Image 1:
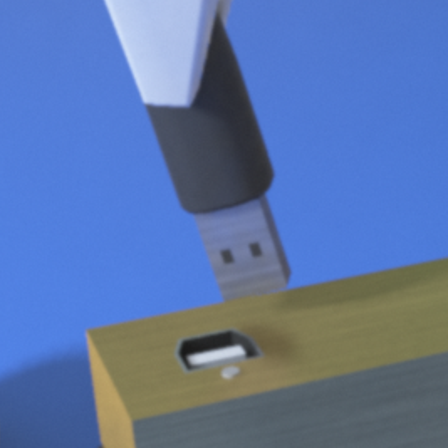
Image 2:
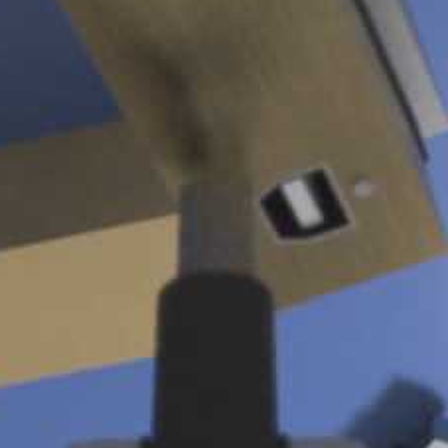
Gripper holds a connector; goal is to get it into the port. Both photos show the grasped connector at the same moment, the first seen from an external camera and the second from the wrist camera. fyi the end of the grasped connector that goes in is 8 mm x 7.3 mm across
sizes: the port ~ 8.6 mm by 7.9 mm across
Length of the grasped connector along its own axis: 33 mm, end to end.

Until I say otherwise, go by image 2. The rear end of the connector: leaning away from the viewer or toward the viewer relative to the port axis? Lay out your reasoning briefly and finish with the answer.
Leading end at (215, 202)
20 mm back along its center line: (215, 378)
If it were straight, that would be at (224, 346)
The difference has a component of 35.5 px away from the viewer
At about 8.01 px/mm, that's 35.5 / 8.01 = 4.4 mm
Its rear end leans asin(4.4 / 20) = 13° that way, so its leading end points toward the viewer
Final answer: away

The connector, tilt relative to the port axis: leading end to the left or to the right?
right

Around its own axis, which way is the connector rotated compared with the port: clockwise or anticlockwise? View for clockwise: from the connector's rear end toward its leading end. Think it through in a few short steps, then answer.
Across its leading end, its midline runs from (180, 201) to (251, 202)
Matched to the port, that would run from (183, 210) to (249, 193)
So it's rolled about 23° clockwise
Final answer: clockwise

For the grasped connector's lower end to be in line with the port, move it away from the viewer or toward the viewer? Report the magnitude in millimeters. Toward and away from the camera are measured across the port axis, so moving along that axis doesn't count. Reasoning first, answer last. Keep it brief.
Image 2: leading end at (215, 202), port at (302, 208)
Image 1: leading end at (260, 283), port at (215, 349)
Let g be the gap along the axis, d the offset away from image 2's camera, and s the offset to the right in image 2
s ≈ -8.9 mm
In image 2 it looks -1.8 mm out along the axis: 0.64 g + 0.77 d + 0.04 s = -1.8
In image 1 it looks 7.4 mm out along the axis: 0.89 g + 0.04 d - 0.46 s = 7.4
Solving: g = 3.9 mm, d = -5.2 mm
Final answer: away, 5.2 mm
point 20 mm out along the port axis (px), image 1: (199, 193)
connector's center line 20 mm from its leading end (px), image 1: (208, 132)
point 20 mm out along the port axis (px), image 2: (324, 346)
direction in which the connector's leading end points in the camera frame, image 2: [0.01, -0.69, 0.72]
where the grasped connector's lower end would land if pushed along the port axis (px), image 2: (214, 177)
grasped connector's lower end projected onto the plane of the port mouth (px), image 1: (262, 312)

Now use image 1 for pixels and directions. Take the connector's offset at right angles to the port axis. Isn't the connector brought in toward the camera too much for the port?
No
